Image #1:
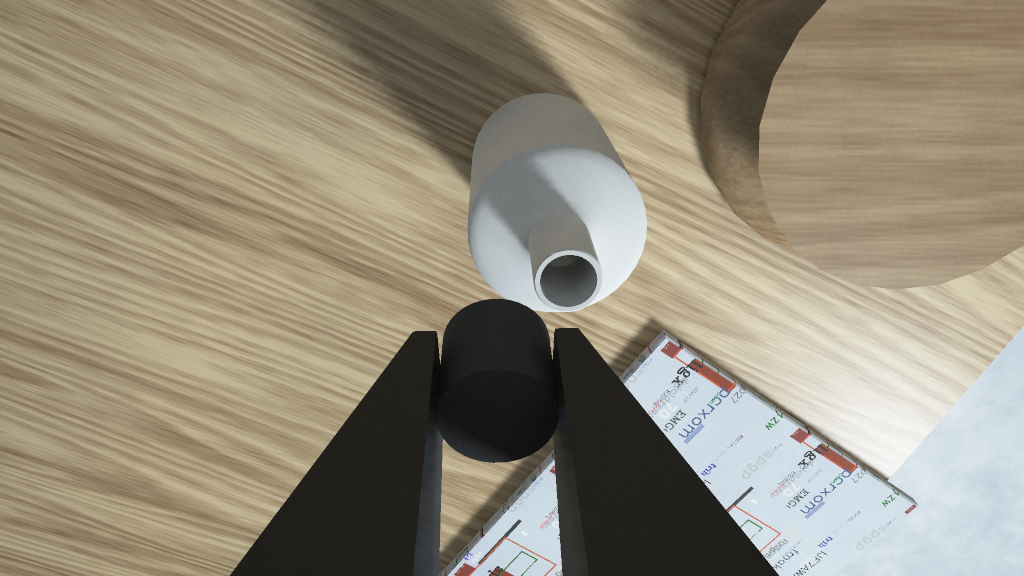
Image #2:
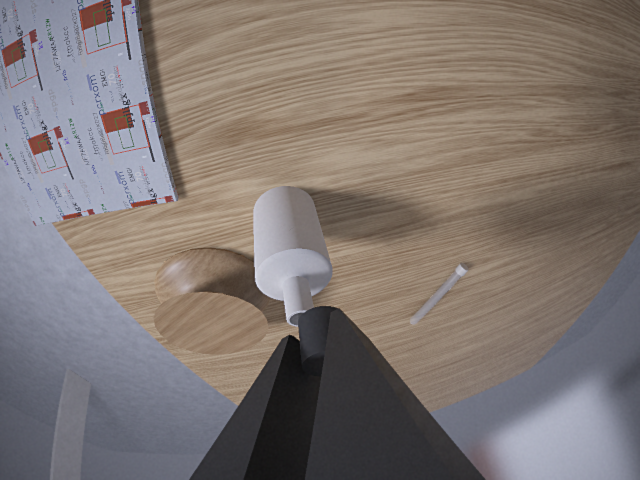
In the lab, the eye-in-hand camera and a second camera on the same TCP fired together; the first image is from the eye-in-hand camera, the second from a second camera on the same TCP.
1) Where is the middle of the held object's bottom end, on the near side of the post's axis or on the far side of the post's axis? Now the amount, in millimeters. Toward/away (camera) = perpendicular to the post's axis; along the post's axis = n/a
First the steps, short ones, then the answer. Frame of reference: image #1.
Image #1: leading end at (496, 342), post at (568, 281)
Image #2: leading end at (321, 320), post at (301, 319)
Let g be the gap along the axis, d the offset away from image #1's camera, and s the offset to the right in image #1
s ≈ -13.8 mm
In image #1 it looks 7.4 mm out along the axis: 0.43 g + 0.9 d + 0.11 s = 7.4
In image #2 it looks 2.0 mm out along the axis: 0.84 g - 0.42 d + 0.34 s = 2.0
Solving: g = 10.4 mm, d = 4.9 mm
So: far side, 4.9 mm
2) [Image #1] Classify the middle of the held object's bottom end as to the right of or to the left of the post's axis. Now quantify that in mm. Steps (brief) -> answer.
Leading end at (496, 342), post at (568, 281)
Gap along the axis ≈ 10.4 mm
Pushed straight on, it lands at (495, 314)
Its miss has a component of 76.4 px left
Scale that way ≈ 5.52 px/mm
Offset = 76.4 / 5.52 = 13.8 mm
So: left, 13.8 mm
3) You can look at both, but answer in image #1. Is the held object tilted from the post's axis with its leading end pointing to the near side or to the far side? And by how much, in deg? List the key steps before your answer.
If it were straight, the held object would be seen about 30° from end-on
It's seen about 36° from end-on
Its rear end leans 36 - 30 = 6° to the far side, so its leading end points to the near side
So: near side, 6 deg
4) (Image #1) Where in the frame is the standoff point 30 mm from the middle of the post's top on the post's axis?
(589, 369)
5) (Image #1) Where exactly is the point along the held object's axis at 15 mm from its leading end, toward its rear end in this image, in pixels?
(497, 400)
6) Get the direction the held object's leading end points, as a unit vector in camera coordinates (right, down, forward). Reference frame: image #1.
[-0.03, -0.52, 0.85]
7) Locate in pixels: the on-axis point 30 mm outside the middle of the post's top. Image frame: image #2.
(313, 383)
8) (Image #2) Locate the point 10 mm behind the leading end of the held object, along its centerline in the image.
(325, 342)
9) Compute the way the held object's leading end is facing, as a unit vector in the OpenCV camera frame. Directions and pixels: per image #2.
[-0.12, -0.60, 0.79]
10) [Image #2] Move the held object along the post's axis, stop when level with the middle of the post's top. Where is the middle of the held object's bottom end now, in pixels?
(317, 299)
